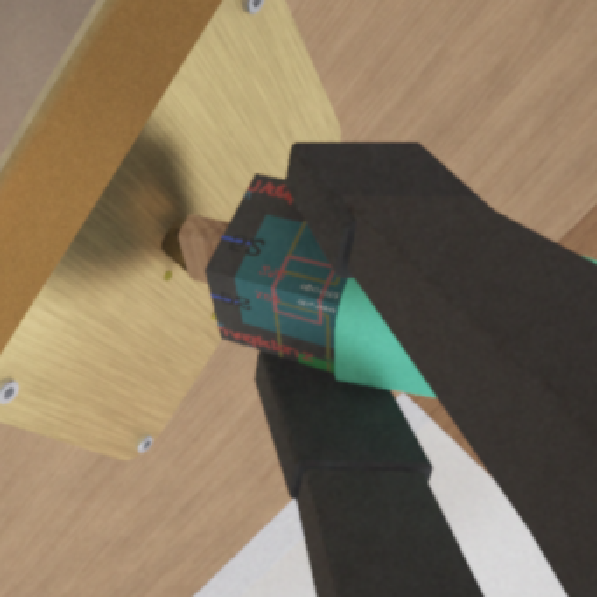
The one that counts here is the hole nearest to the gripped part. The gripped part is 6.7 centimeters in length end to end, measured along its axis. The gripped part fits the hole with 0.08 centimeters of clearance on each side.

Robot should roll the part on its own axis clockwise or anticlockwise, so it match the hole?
anticlockwise
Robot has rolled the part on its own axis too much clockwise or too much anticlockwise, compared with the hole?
clockwise
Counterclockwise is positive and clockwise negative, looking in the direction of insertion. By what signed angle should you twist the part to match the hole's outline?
+18.4°
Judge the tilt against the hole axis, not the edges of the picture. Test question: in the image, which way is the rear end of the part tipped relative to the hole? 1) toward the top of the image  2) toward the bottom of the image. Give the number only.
1
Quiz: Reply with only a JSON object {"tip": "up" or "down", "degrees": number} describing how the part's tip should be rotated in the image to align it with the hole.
{"tip": "up", "degrees": 12.4}
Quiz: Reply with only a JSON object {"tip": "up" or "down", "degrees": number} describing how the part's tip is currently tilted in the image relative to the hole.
{"tip": "down", "degrees": 12.4}
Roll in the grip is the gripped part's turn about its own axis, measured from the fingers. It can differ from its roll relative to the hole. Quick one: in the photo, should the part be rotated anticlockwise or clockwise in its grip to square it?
It should be rotated clockwise in its grip.
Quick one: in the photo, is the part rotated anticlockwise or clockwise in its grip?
It's rotated anticlockwise in its grip.
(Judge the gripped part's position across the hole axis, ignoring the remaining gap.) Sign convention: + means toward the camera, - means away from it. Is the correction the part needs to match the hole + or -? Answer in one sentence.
The correction is -.
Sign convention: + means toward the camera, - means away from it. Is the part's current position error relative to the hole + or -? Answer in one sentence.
The error is +.
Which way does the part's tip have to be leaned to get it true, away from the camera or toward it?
Away
